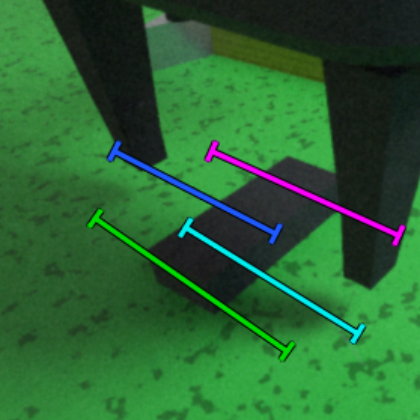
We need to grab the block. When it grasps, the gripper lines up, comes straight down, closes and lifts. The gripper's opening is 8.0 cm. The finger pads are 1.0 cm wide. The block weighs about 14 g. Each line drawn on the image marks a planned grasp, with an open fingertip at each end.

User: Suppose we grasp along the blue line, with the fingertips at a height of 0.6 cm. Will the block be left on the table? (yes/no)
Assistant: yes
